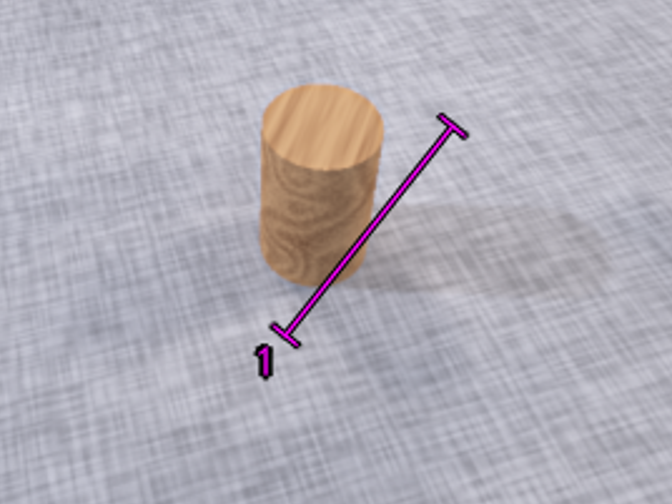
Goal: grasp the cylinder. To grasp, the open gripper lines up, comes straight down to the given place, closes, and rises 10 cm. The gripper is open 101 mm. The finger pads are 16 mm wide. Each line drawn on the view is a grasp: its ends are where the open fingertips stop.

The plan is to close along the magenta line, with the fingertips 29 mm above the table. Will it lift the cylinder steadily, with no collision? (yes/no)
no
